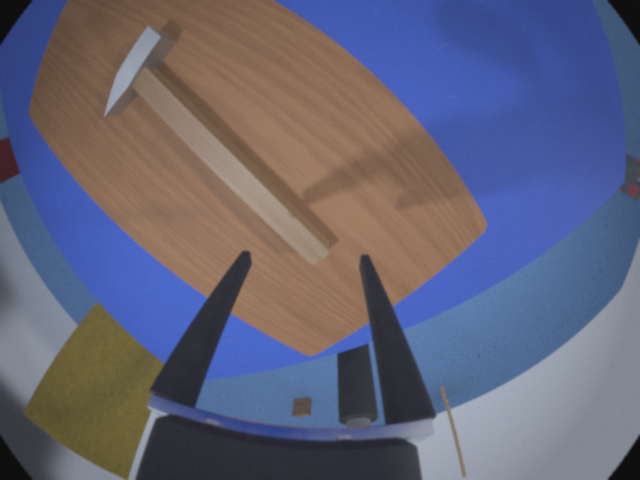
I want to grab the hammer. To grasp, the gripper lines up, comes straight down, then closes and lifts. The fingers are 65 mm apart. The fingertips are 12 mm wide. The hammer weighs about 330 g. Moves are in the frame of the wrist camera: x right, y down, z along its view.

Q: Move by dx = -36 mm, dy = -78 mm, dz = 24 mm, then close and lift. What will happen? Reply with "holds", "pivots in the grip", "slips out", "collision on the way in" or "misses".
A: collision on the way in

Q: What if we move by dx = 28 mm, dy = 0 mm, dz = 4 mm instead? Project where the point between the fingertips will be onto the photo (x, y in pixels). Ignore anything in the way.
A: (351, 259)

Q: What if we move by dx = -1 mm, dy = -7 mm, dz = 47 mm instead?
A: (307, 246)

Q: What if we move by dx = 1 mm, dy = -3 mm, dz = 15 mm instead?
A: (307, 253)

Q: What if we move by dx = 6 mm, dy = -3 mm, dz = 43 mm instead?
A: (315, 251)

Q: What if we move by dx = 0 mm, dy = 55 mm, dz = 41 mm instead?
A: (309, 323)

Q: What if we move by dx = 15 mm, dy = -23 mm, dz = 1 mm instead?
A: (329, 220)

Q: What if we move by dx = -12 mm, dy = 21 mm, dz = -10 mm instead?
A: (283, 297)

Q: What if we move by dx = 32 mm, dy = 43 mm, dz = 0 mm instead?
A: (357, 328)
